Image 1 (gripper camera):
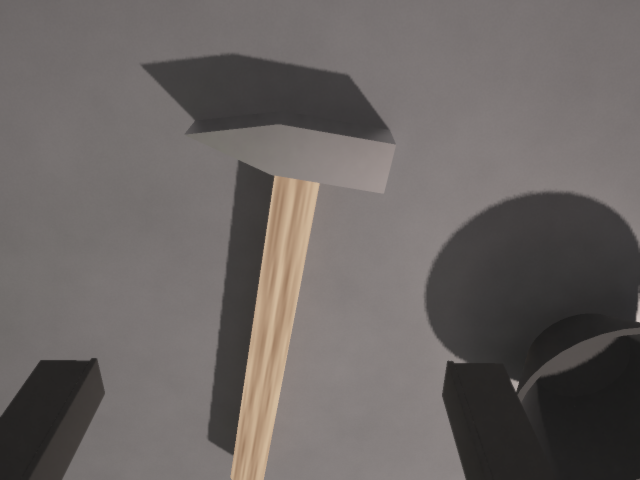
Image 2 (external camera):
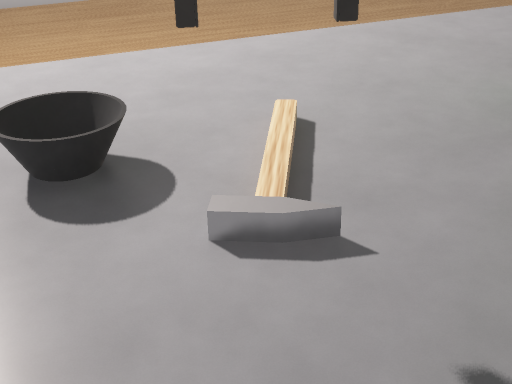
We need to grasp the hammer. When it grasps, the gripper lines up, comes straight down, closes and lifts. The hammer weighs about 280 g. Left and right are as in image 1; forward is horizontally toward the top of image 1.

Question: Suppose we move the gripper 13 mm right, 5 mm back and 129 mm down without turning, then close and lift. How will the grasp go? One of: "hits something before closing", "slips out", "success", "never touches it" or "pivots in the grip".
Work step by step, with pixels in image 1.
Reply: Open fingertips: (235, 188) and (412, 190)
Their height above the table: 4 mm
Way in: clear.
The fingers overlap it by 16 mm from their tips.
Width at the pads: 19 mm
Once gripped, the pads press on it head-on.
Weight: about 280 g
Center of mass: (302, 178), 7 mm horizontally from the middle of where it's gripped
The pads can hold that.
Answer: success
